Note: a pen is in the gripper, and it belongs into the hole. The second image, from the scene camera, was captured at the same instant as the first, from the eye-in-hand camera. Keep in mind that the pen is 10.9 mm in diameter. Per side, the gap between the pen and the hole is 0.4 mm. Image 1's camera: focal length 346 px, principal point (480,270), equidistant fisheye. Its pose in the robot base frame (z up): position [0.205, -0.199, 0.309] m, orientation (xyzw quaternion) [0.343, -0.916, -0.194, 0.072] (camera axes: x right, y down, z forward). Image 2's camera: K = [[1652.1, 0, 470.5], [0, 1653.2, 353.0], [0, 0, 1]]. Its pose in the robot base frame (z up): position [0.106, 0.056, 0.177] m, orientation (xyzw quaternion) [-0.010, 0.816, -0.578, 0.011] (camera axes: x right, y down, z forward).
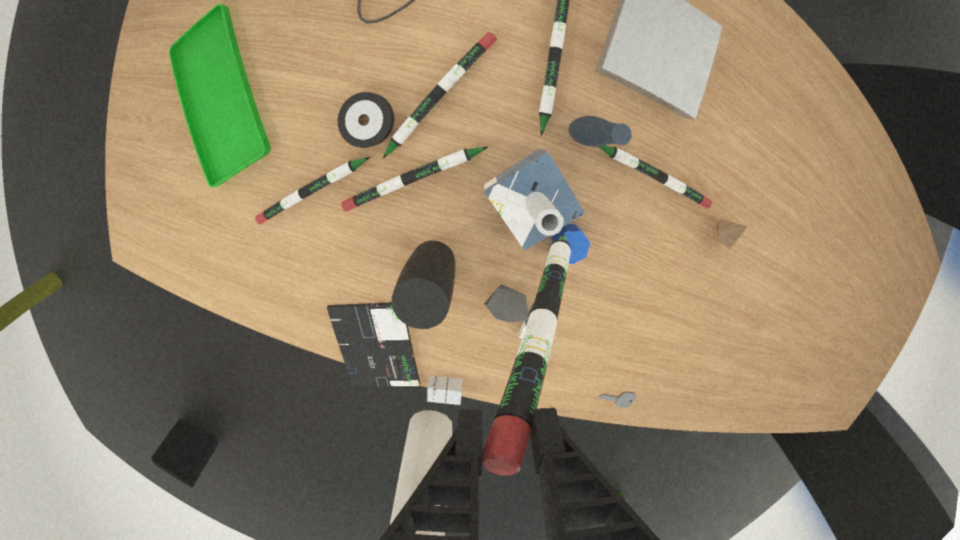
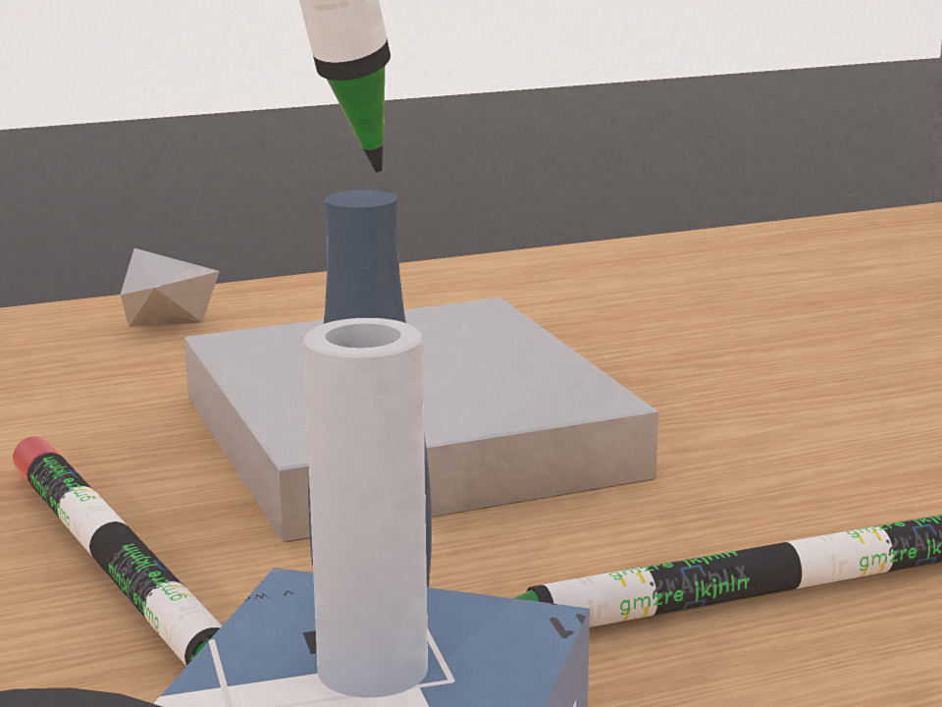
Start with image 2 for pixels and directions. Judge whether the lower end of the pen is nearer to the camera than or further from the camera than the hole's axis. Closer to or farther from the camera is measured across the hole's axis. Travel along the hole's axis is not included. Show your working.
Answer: Image 2: leading end at (378,170), hole at (363,335)
Image 1: leading end at (563,235), hole at (550,222)
Let g be the gap along the axis, d the offset away from image 2's camera, and s the offset to the right in image 2
s ≈ 3.0 mm
In image 2 it looks 24.5 mm out along the axis: 0.95 g + 0.32 d = 24.5
In image 1 it looks 2.6 mm across the axis (right is positive): 0.95 d + 0.3 s = 2.6
Solving: g = 25.2 mm, d = 1.8 mm
Final answer: further

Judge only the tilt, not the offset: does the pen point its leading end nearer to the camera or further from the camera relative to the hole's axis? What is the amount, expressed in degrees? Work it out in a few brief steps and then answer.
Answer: If it were straight, the pen would be seen about 77° from end-on
It's seen about 62° from end-on
Its rear end leans 77 - 62 = 15° nearer to the camera, so its leading end points further from the camera
Final answer: 15° further

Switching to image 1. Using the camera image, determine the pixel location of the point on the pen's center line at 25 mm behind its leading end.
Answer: (559,254)

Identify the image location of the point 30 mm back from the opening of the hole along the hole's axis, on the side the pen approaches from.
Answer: (559,237)

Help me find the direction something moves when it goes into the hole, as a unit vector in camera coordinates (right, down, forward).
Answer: [0.00, -0.40, 0.91]

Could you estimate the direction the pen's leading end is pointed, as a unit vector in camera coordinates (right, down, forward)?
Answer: [0.30, -0.49, 0.82]

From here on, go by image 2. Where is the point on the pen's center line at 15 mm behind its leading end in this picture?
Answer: (357,80)

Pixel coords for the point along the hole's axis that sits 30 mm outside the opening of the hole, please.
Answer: (357,142)

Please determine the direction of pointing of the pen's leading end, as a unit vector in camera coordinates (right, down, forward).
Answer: [0.17, 0.80, 0.58]

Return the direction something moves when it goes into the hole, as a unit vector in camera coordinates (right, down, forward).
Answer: [0.01, 0.94, 0.33]

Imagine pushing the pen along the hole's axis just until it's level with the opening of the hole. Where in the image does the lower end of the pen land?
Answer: (382,331)

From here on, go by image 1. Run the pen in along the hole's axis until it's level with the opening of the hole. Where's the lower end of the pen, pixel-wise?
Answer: (555,223)

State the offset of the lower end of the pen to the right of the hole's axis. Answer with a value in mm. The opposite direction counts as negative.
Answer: 3.5
